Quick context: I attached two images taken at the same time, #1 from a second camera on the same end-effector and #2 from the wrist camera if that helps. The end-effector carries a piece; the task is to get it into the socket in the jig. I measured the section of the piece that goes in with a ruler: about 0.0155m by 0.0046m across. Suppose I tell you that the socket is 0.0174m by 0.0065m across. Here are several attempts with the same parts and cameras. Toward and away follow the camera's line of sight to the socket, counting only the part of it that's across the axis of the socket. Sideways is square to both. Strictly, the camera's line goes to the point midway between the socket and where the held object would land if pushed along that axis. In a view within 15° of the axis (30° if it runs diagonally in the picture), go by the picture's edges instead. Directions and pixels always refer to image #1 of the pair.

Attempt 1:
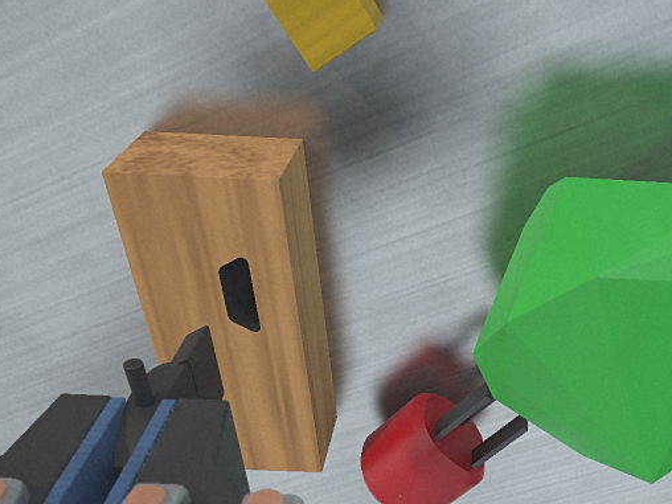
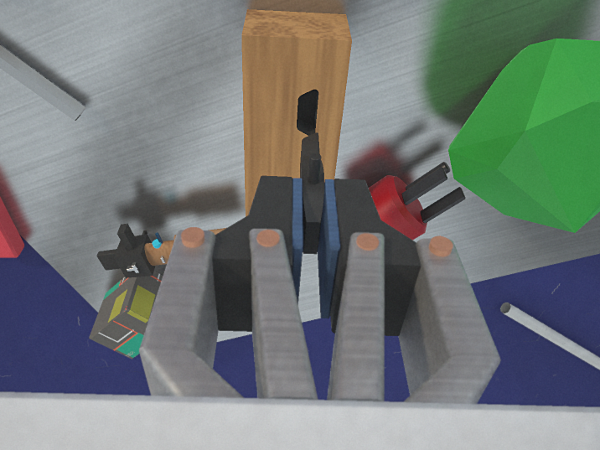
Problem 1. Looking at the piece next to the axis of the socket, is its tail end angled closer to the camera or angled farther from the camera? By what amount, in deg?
0.0 deg
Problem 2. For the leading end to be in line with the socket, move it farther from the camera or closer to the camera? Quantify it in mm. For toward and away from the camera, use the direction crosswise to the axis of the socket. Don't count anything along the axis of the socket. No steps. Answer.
0.0 mm
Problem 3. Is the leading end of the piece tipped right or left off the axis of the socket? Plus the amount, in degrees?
0.0 deg
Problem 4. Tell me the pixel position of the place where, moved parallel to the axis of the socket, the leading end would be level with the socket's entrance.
(239, 295)
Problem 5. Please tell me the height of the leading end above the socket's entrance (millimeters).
24.2

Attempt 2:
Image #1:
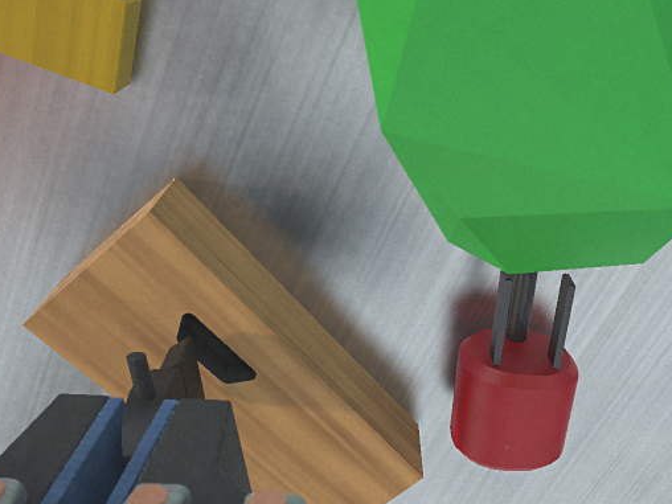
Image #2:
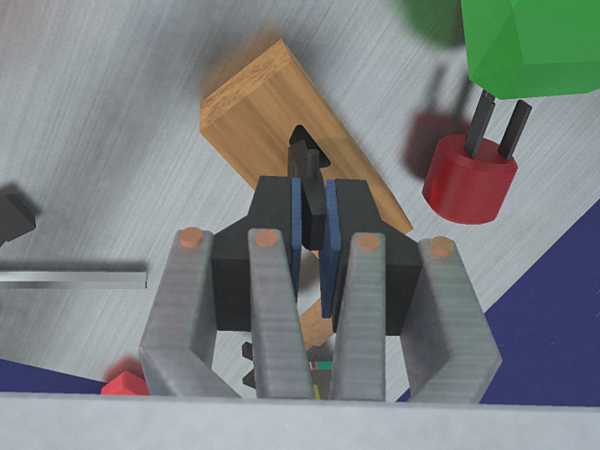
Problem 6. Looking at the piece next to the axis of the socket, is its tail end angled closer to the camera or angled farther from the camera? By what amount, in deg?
0.1 deg closer
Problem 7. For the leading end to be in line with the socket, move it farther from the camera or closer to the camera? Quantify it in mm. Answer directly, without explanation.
4.0 mm closer
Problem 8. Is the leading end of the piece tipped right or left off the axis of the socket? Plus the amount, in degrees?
0.0 deg
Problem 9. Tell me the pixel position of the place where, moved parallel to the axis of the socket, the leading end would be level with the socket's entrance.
(190, 365)
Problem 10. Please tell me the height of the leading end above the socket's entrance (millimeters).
3.4
